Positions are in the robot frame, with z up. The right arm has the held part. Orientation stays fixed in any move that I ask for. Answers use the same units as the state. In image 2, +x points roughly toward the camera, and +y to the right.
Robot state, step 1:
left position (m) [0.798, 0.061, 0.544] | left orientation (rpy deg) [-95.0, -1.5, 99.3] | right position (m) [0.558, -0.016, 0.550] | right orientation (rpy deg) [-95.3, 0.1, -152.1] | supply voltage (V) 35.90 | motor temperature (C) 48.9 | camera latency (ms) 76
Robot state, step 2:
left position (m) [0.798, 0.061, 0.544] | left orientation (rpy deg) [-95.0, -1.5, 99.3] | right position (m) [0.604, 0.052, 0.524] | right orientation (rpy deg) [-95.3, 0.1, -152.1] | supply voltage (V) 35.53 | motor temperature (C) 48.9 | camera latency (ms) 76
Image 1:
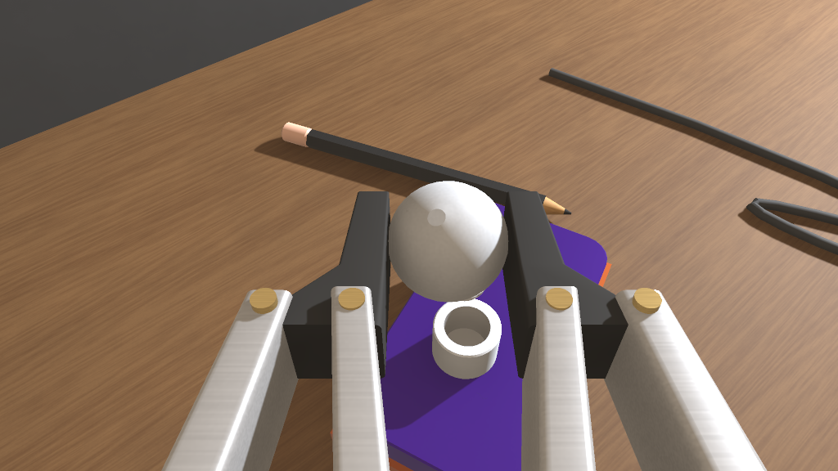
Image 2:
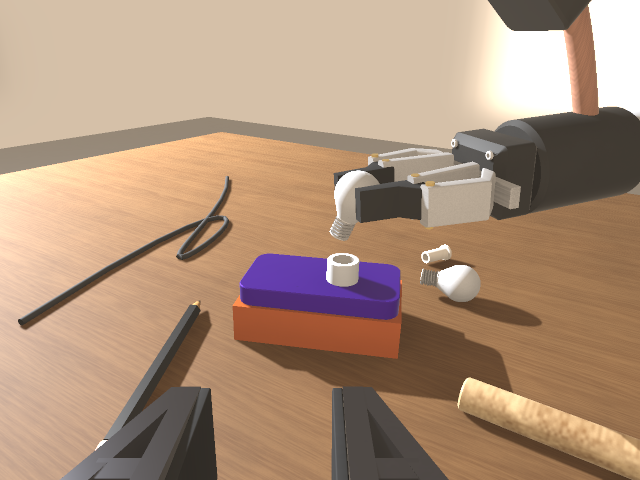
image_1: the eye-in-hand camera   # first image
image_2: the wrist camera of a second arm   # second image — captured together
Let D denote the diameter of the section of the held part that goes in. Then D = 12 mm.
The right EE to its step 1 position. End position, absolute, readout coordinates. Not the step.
[0.558, -0.016, 0.550]
